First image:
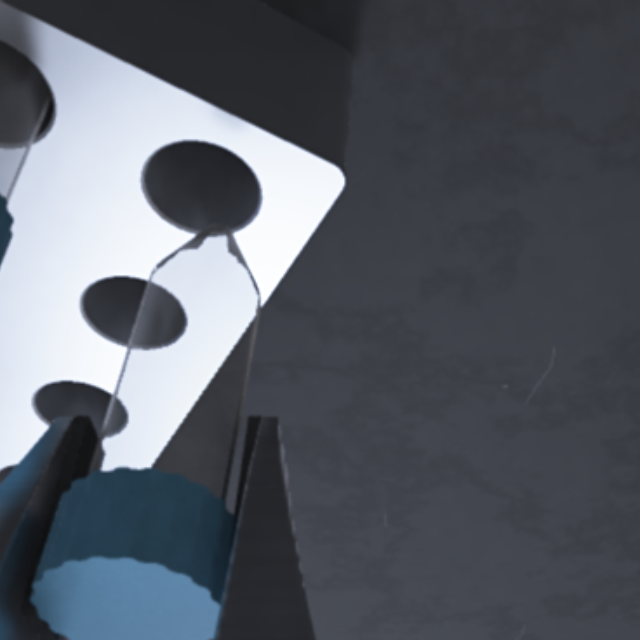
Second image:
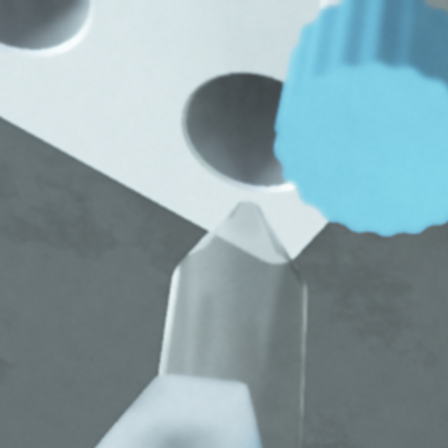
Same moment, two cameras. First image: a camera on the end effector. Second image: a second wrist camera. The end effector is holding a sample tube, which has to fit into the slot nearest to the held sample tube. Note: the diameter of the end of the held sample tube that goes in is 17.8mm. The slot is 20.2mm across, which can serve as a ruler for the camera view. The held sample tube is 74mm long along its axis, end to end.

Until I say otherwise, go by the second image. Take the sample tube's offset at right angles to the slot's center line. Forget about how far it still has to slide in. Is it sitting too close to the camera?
No
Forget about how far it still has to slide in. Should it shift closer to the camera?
Yes
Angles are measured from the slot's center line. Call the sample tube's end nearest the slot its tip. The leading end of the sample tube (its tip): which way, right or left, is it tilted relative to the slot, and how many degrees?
Left, 5°
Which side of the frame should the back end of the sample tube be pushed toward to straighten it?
Left
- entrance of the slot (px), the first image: (202, 190)
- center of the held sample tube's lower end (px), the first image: (219, 233)
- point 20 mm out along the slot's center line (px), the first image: (184, 268)
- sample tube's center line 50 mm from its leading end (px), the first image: (165, 458)
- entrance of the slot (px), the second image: (255, 135)
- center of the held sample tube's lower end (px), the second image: (247, 213)
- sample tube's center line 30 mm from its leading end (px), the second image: (233, 370)
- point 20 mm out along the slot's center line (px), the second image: (235, 226)
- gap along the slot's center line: 11.7 mm
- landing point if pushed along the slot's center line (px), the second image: (258, 161)
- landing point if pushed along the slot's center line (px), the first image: (228, 189)
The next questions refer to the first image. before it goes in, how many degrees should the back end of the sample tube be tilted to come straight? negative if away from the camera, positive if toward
-4°
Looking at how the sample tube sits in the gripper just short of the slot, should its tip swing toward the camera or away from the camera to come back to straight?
Its tip should swing 4° toward the camera.
